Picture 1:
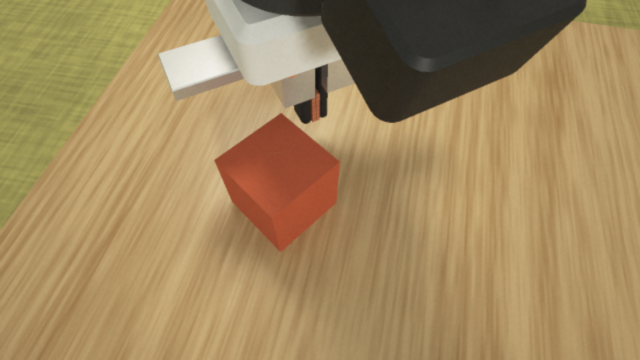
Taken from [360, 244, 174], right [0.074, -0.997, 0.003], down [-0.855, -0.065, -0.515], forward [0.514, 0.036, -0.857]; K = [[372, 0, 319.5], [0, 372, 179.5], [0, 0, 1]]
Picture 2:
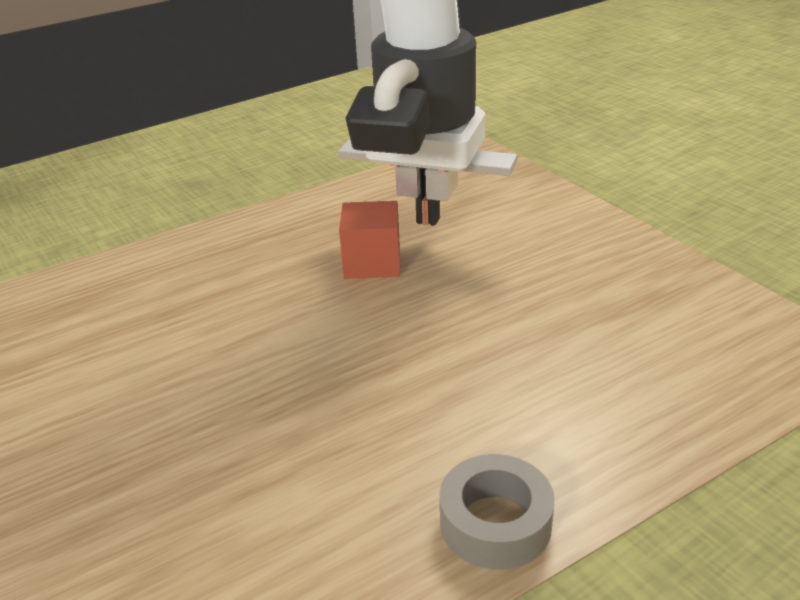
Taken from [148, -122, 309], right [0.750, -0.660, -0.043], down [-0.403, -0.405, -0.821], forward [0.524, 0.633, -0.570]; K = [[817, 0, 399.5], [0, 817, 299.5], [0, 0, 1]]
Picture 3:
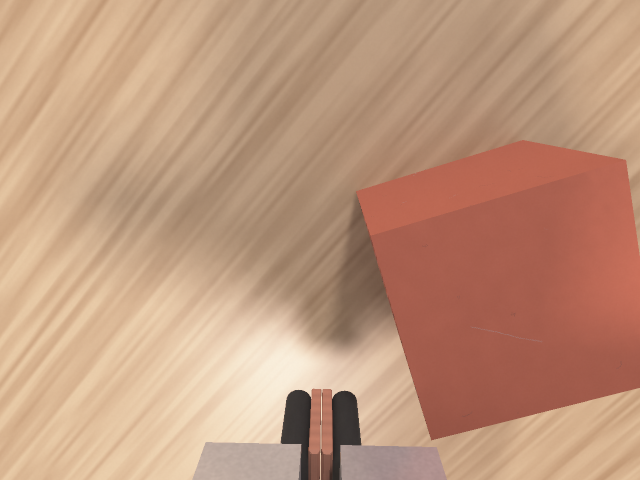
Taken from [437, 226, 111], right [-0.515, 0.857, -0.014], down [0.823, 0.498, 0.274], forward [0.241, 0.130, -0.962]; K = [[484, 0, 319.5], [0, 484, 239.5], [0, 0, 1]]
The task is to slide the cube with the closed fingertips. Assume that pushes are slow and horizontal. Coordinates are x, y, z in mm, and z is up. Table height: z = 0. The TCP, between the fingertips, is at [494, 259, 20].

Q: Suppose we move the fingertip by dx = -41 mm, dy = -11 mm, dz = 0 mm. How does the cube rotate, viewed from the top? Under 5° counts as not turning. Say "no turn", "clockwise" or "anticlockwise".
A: clockwise
